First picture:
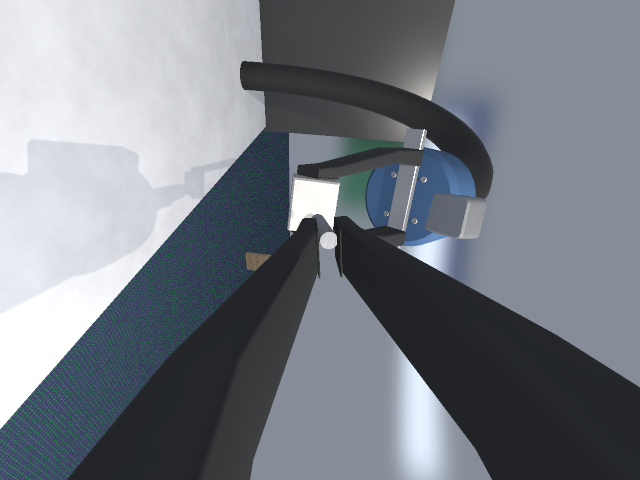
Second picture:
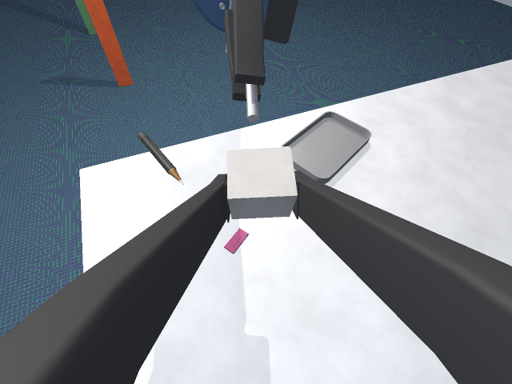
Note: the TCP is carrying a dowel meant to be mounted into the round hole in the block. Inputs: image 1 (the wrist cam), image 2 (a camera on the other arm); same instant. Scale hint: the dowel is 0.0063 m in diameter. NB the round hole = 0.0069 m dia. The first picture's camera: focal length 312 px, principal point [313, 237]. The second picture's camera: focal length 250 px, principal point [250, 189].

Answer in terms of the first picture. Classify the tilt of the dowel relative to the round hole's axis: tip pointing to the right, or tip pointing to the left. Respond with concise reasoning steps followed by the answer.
Tip at [317, 221]
20 mm back along its center line: [324, 233]
If it were straight, that would be at [321, 233]
The difference has a component of 2.8 px to the right
At about 2.62 px/mm, that's 2.8 / 2.62 = 1.1 mm
Its back end leans asin(1.1 / 20) = 3° that way, so its tip points to the left
Answer: Left
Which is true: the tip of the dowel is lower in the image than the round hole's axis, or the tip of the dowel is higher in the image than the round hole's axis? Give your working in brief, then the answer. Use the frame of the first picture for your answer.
Tip at [317, 221], round hole at [310, 219]
Gap along the axis ≈ 26.6 mm
Pushed straight in, it lands at [313, 209]
Its miss has a component of 10.5 px toward the top of the picture
Scale that way ≈ 1.87 px/mm
Offset = 10.5 / 1.87 = 5.6 mm
Answer: Higher
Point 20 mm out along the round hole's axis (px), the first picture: [312, 229]
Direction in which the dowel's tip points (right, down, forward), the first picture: [-0.12, -0.28, 0.95]
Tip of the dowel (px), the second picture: [253, 118]
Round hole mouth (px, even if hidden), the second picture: [243, 162]
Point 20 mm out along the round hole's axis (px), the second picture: [242, 130]
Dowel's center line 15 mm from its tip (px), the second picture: [251, 96]
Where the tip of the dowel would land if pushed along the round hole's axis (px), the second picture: [255, 161]
